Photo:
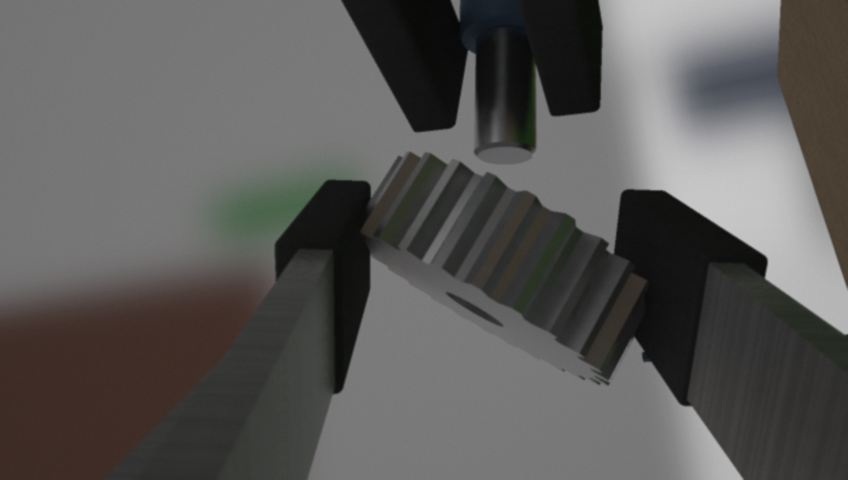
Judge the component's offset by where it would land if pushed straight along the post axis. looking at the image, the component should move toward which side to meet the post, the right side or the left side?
the left side

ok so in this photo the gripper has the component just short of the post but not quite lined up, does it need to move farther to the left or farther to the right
farther to the left

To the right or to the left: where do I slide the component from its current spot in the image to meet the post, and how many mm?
To the left, 2.7 mm

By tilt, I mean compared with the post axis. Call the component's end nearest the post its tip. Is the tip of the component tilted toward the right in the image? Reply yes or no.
yes

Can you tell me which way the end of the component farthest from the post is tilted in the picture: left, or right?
Left
